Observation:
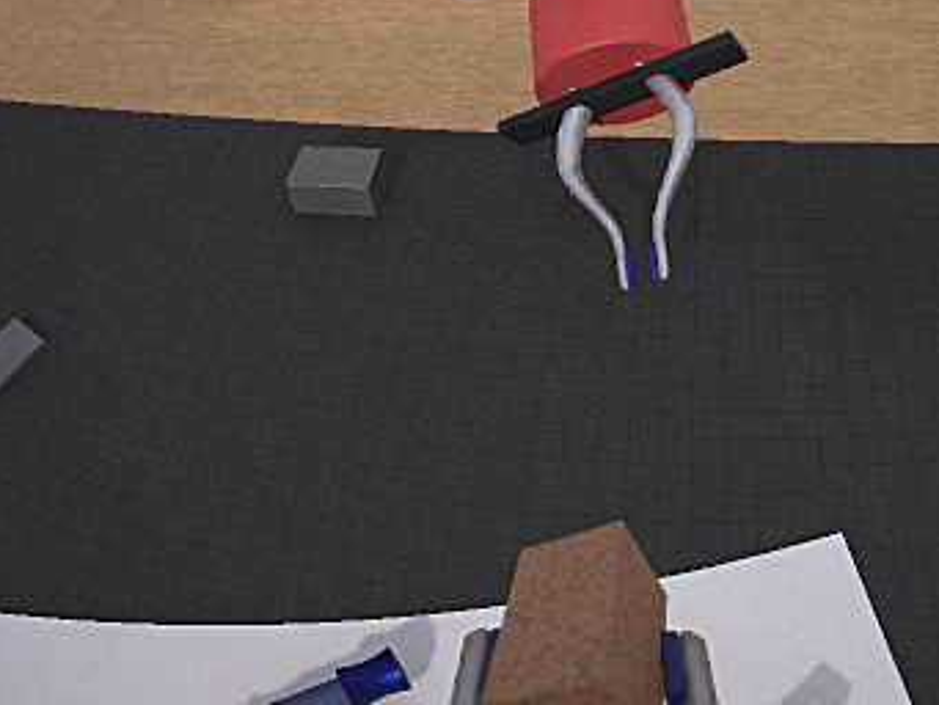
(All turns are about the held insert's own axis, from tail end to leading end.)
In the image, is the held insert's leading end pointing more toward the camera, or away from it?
Away
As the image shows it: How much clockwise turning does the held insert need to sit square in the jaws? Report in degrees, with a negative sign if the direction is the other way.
26
